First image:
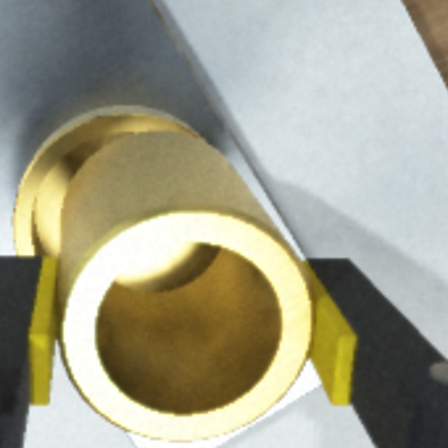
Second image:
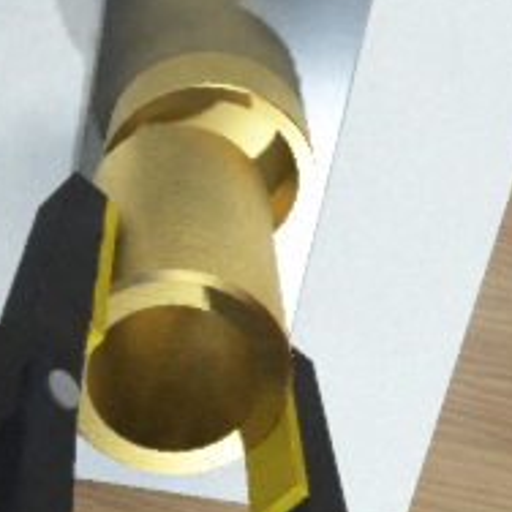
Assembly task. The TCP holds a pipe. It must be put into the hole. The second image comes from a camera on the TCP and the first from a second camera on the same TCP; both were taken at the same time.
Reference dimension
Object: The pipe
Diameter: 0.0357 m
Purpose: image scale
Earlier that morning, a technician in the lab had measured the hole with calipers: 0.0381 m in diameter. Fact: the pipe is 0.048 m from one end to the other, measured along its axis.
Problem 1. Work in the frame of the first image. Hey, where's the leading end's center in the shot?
(156, 227)
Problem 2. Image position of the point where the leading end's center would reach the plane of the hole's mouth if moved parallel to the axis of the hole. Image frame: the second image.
(180, 176)
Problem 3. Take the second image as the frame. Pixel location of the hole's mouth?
(208, 181)
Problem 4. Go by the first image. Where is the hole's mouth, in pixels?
(127, 230)
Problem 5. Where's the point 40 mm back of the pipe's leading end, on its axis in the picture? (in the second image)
(174, 344)
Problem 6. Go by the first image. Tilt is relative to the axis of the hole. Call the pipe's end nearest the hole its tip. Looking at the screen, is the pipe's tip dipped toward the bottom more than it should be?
No
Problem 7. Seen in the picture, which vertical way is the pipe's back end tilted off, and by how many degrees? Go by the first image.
Down, 4°
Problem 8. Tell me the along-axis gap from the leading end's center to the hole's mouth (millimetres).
10.9 mm
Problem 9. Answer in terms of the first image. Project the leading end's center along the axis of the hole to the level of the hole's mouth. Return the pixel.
(153, 214)
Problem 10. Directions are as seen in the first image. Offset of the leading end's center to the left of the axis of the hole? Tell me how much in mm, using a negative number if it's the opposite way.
-5.0
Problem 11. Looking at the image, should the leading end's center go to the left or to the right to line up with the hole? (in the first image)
Left
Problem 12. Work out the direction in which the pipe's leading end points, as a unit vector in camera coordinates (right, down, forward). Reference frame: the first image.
[-0.07, -0.39, 0.92]
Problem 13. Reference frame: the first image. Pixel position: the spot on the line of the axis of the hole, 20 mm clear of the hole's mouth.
(130, 256)
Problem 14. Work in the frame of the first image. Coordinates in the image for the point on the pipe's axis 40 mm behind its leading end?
(181, 310)
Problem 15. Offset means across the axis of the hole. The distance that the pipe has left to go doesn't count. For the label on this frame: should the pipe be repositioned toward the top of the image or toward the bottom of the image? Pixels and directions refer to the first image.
Bottom
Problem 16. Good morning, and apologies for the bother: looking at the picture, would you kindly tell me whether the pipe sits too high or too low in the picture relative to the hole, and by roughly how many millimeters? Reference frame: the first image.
Too high, by 3.0 mm
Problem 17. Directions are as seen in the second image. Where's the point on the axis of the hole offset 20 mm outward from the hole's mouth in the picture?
(207, 242)
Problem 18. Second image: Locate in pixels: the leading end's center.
(178, 207)
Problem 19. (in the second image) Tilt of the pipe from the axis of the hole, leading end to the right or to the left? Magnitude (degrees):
Left, 1 deg
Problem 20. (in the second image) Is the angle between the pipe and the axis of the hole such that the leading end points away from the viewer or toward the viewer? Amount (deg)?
Away, 5 deg
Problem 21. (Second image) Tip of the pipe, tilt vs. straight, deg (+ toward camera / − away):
-5°
